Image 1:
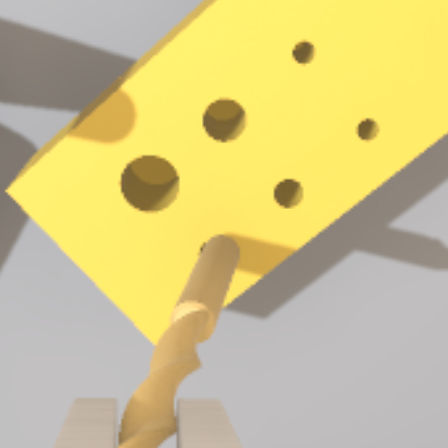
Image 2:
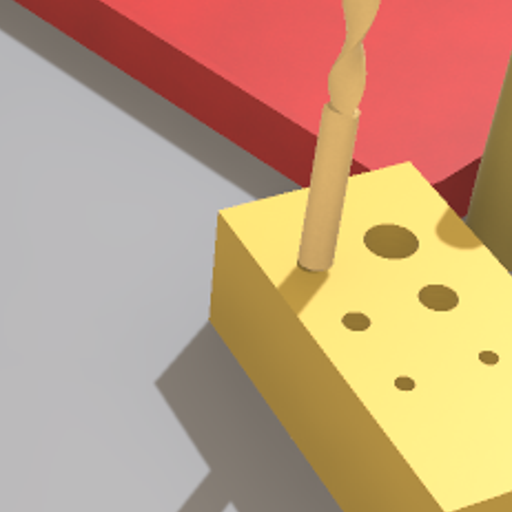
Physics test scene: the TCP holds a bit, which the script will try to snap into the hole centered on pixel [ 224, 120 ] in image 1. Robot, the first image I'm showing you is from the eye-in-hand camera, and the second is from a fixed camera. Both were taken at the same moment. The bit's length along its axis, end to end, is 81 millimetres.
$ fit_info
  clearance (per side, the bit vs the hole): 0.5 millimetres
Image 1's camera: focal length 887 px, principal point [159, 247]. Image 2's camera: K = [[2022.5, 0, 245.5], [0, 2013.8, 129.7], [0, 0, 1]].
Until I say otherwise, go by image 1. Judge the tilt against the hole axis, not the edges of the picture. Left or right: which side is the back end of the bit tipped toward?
Left
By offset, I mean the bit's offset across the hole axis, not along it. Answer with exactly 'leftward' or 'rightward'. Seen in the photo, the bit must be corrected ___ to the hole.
rightward
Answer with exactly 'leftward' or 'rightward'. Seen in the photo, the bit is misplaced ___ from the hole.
leftward
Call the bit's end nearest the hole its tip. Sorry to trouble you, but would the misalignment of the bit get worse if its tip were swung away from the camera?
Yes
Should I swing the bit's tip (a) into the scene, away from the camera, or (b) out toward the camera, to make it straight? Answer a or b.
b
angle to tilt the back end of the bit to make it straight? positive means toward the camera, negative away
-2°
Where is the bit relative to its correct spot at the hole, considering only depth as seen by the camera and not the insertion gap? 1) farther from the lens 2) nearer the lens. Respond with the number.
1
